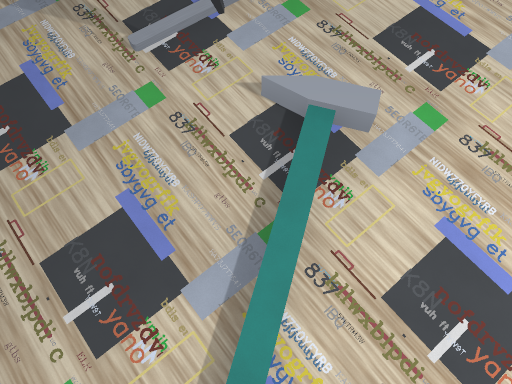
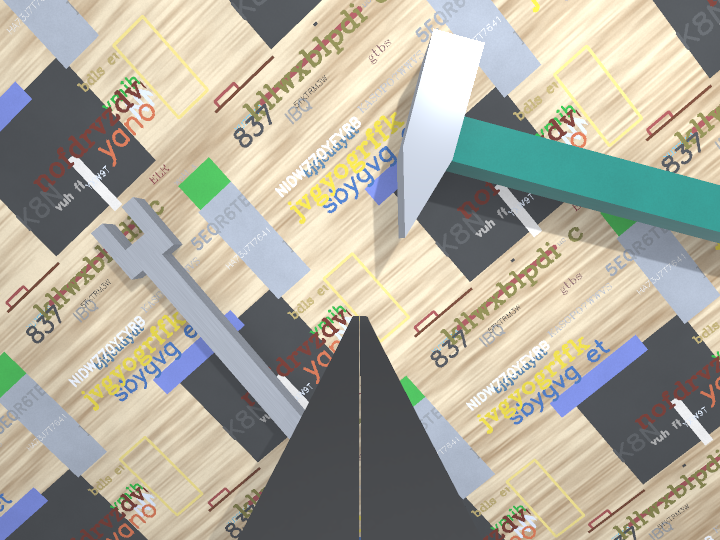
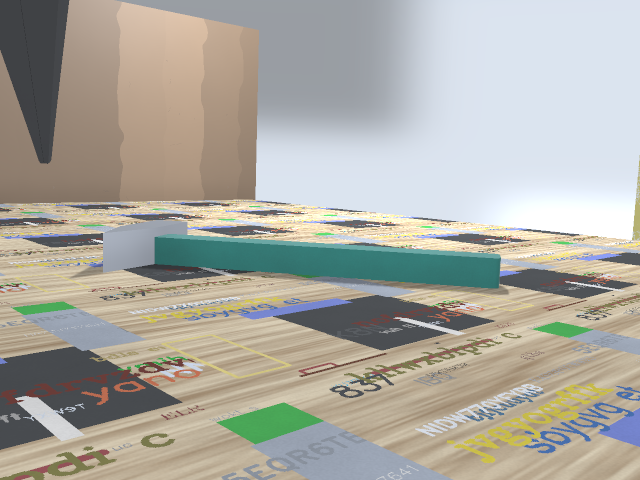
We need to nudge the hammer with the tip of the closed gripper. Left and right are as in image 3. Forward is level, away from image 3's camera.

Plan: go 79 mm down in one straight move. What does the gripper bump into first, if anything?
The table
